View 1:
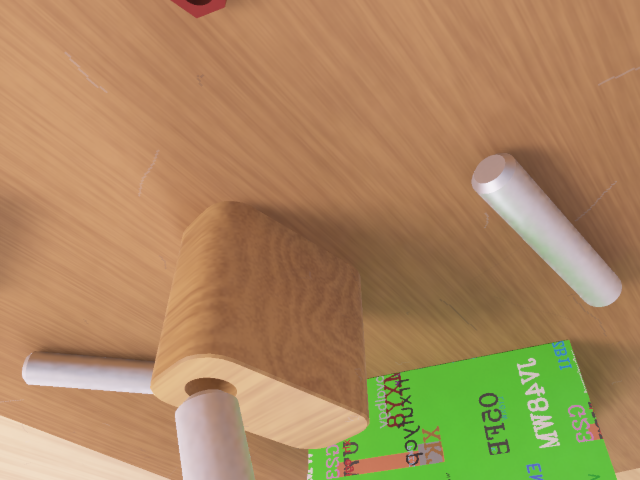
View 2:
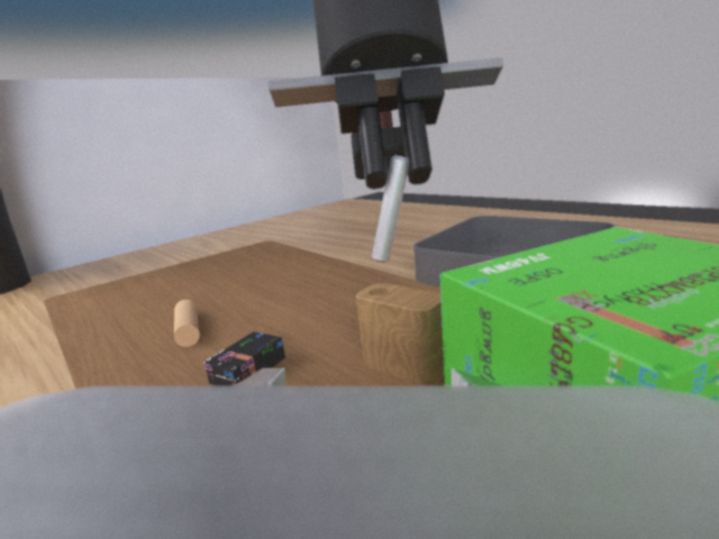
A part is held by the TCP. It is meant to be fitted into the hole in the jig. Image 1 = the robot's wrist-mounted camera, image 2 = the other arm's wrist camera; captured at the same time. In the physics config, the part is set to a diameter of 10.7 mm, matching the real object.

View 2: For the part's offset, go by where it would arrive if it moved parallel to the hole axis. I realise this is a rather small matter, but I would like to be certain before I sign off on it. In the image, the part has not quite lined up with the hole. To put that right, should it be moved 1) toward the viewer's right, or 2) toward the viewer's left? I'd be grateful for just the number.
2

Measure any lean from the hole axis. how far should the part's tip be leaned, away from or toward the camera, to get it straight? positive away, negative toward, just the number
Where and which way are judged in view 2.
+1.6°

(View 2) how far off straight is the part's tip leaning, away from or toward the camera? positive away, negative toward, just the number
-1.6°

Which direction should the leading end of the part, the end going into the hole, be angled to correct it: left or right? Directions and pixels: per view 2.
right

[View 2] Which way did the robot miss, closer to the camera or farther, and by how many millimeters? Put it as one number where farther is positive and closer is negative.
+19.6 mm

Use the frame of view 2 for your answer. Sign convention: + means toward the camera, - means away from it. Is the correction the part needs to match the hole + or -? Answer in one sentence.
The correction is +.
